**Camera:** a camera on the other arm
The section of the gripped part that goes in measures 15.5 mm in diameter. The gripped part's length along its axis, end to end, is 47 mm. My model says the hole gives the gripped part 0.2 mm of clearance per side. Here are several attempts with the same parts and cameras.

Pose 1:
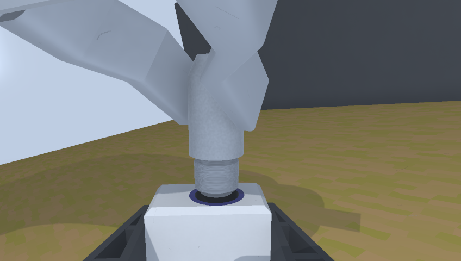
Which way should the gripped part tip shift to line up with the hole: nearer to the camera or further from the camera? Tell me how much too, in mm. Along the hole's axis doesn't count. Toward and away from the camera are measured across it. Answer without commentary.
further, 0.1 mm
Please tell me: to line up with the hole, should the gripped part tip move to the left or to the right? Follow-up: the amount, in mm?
0.0 mm
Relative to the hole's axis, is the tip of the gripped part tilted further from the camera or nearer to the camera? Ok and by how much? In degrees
0°
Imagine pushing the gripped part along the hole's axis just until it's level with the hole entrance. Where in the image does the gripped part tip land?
x=216, y=194

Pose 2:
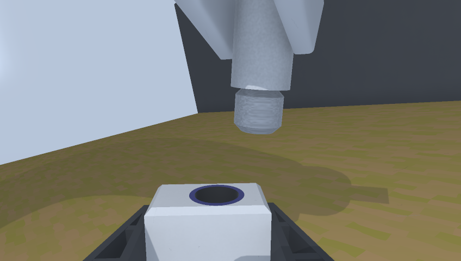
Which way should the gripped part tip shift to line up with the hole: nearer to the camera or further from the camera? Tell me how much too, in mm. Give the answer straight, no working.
further, 3.7 mm
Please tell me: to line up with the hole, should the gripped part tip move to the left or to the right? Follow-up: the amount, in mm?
left, 13.6 mm
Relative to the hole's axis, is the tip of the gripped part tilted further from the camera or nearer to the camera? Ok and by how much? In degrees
further, 2°
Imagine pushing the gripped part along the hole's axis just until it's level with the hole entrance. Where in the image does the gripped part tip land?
x=255, y=198

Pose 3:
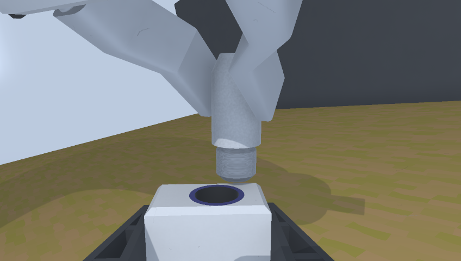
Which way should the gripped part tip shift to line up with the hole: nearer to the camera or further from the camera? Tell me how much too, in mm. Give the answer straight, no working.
nearer, 11.9 mm
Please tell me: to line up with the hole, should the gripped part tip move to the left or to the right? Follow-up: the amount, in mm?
left, 7.2 mm
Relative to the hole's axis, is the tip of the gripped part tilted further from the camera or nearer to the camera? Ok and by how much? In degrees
0°
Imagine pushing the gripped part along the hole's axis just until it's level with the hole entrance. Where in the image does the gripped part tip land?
x=236, y=182

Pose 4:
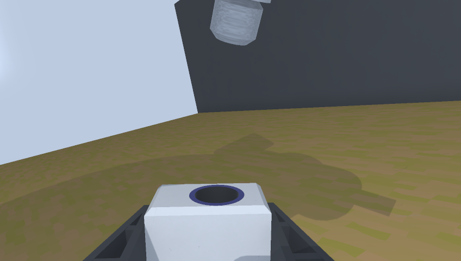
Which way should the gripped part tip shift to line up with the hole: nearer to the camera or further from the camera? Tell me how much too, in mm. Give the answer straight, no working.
nearer, 3.2 mm
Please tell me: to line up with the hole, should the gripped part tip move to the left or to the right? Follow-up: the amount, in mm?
left, 5.2 mm
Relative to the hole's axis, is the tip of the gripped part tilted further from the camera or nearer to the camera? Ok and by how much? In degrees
further, 17°
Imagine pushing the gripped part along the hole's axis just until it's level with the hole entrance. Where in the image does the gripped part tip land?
x=231, y=190

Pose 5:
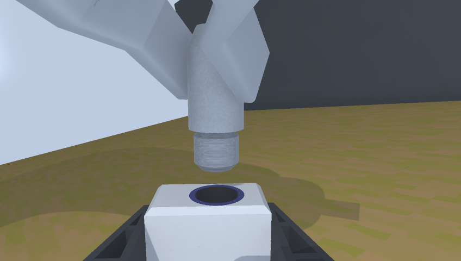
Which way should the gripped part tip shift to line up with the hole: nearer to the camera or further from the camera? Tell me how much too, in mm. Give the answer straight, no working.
0.0 mm
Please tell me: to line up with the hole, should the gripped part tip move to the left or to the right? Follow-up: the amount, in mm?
0.0 mm
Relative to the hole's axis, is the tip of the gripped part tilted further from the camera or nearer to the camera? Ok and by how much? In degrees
0°
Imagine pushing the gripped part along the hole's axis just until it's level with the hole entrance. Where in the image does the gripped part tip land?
x=216, y=194
